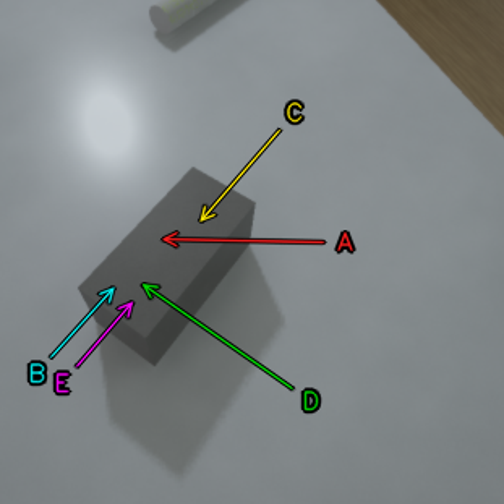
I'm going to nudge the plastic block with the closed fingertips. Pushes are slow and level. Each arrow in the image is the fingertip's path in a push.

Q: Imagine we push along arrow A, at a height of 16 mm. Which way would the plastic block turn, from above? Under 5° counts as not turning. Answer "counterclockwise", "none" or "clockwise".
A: counterclockwise
